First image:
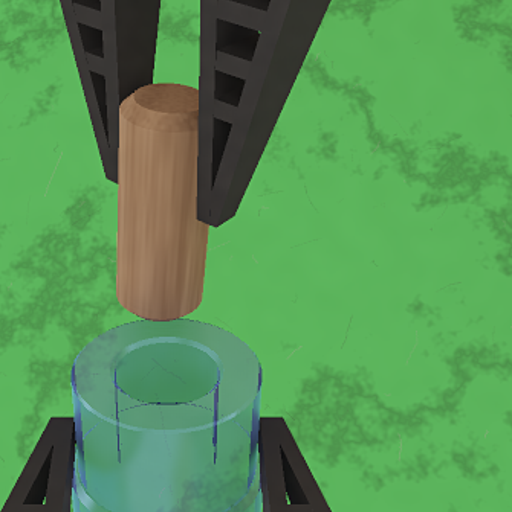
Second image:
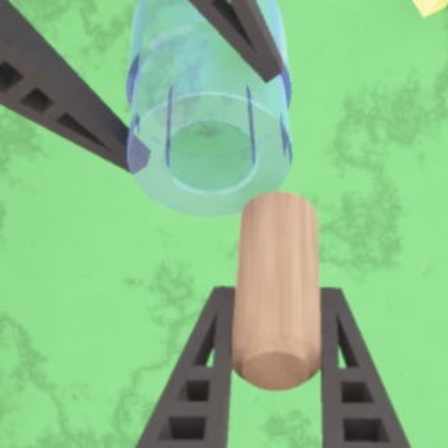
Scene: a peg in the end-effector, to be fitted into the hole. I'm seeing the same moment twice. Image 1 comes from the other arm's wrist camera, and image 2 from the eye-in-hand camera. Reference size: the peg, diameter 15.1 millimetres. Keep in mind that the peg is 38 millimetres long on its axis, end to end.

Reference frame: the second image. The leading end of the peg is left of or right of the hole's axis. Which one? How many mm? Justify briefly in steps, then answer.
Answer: Tip at (279, 212), hole at (210, 160)
Gap along the axis ≈ 0.6 mm
Pushed straight in, it lands at (279, 210)
Its miss has a component of 64.8 px right
Scale that way ≈ 5.23 px/mm
Offset = 64.8 / 5.23 = 12.4 mm
Answer: Right, 12.4 mm
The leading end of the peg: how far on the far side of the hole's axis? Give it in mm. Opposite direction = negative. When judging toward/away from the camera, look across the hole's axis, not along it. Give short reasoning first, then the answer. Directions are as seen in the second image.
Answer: The second image: tip at (279, 212), hole at (210, 160)
The first image: tip at (158, 302), hole at (166, 369)
Let g be the gap along the axis, d the offset away from the second image's camera, and s the offset to the right in the second image
s ≈ 12.4 mm
In the second image it looks 10.5 mm out along the axis: 0.65 g + 0.76 d - 0.05 s = 10.5
In the first image it looks -1.3 mm across the axis (right is positive): 0.61 d - 0.79 s = -1.3
Solving: g = 0.8 mm, d = 13.9 mm
Answer: +13.9
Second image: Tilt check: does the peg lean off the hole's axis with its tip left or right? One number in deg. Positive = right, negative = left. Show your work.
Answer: Tip at (279, 212)
30 mm back along its center line: (276, 333)
If it were straight, that would be at (291, 334)
The difference has a component of 14.9 px left
At about 5.85 px/mm, that's 14.9 / 5.85 = 2.5 mm
Its rear end leans asin(2.5 / 30) = 5° that way, so its tip points right
Answer: +5
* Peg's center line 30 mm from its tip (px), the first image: (167, 146)
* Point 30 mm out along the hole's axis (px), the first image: (165, 196)
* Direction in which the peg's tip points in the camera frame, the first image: [-0.06, 0.78, 0.62]
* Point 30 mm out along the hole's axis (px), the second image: (212, 283)
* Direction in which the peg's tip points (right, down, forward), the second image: [0.00, -0.69, 0.72]
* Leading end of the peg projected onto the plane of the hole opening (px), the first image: (158, 305)
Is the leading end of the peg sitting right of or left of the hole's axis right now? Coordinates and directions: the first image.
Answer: Left
